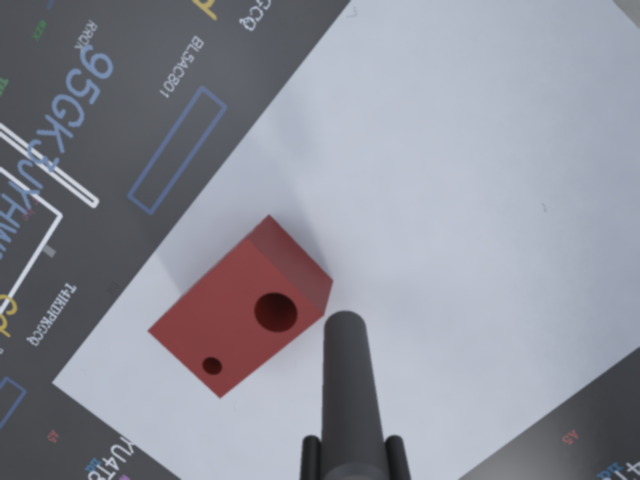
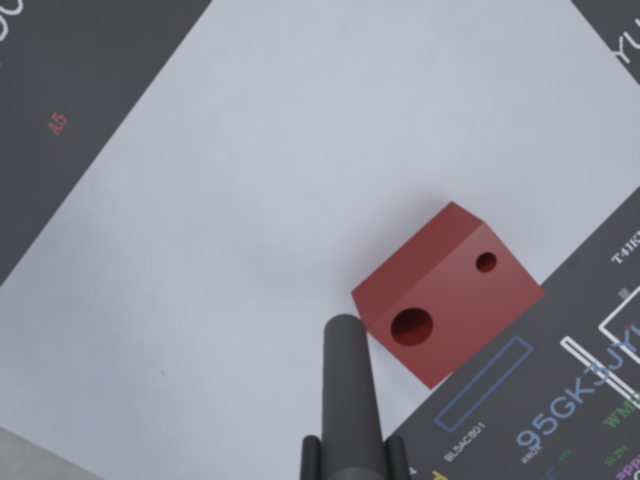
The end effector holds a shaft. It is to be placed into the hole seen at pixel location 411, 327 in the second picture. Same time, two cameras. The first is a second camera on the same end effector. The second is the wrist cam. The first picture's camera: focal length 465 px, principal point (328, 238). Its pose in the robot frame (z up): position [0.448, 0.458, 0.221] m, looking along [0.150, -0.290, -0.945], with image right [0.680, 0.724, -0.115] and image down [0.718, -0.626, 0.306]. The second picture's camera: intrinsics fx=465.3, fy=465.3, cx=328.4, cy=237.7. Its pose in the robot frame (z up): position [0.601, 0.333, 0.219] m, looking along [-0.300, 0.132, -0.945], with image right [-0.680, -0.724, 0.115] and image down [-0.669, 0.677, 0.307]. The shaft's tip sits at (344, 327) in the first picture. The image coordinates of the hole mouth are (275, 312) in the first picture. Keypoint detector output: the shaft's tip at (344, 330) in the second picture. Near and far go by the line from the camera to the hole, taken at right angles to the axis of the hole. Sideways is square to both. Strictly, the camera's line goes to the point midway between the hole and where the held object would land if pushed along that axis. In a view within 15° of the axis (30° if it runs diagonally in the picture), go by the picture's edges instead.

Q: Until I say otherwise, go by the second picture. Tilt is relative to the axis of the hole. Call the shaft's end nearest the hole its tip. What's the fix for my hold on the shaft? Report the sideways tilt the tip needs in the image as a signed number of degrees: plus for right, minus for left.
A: -6.0°

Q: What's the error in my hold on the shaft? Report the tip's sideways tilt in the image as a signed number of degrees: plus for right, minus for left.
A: 6.0°

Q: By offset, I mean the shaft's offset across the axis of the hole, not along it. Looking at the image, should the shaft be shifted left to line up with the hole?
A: No

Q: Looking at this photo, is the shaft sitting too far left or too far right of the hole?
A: It's sitting too far left.

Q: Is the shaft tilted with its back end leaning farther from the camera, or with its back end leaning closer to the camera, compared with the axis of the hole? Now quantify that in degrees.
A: closer, 2.6 deg

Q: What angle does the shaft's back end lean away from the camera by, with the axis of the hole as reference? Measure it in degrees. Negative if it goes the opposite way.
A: -2.6

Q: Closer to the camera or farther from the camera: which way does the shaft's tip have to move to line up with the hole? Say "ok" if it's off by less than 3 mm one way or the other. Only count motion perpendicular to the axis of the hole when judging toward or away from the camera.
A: farther

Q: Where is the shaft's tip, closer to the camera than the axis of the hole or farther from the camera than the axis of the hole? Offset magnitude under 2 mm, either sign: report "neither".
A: closer
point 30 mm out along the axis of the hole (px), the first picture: (258, 348)
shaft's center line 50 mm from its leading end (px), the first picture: (349, 402)
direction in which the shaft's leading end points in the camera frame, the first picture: [0.00, -0.31, 0.95]
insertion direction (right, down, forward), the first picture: [0.11, -0.31, 0.95]
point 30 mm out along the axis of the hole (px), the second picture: (434, 365)
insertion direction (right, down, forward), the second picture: [-0.11, -0.31, 0.94]
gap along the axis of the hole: 4.6 mm
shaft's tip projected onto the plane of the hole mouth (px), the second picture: (343, 325)
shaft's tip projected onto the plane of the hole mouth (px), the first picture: (345, 322)

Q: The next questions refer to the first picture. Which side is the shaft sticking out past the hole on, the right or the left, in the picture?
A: right

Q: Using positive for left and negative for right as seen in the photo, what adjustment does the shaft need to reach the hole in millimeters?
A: +30.5 mm
